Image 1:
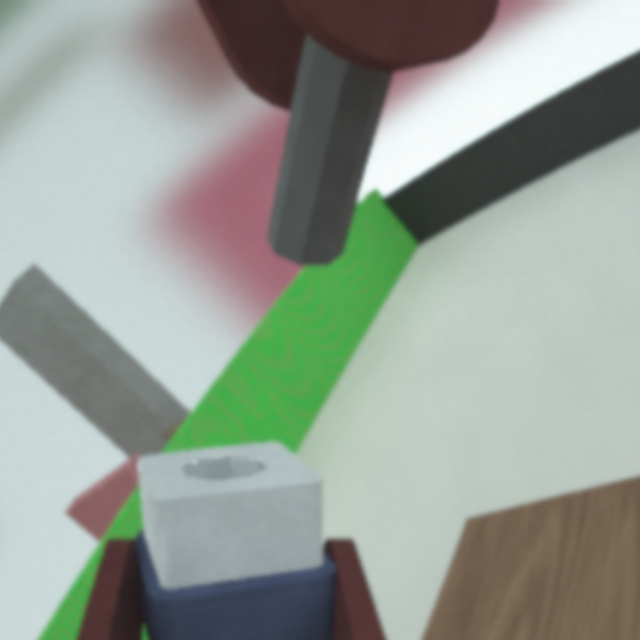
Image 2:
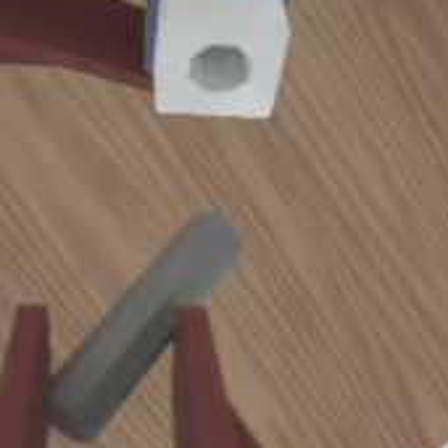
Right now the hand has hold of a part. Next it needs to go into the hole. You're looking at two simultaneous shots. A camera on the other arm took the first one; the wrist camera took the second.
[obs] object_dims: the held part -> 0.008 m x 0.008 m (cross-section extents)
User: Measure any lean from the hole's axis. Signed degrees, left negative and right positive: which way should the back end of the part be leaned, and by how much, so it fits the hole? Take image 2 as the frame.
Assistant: +34°
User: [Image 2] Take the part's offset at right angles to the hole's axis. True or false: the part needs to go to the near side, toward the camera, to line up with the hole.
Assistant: True
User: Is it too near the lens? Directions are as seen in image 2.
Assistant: No
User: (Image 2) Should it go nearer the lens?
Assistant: Yes
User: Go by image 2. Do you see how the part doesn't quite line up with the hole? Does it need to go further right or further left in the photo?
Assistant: It needs to go further right.
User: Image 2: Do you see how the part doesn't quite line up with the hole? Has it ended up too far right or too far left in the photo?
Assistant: It's ended up too far left.
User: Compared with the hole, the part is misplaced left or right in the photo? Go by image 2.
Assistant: Left
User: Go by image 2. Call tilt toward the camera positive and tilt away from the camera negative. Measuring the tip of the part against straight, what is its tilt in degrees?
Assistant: -8°
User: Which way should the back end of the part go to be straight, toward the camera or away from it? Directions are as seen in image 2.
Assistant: Away from the camera, by 8°.
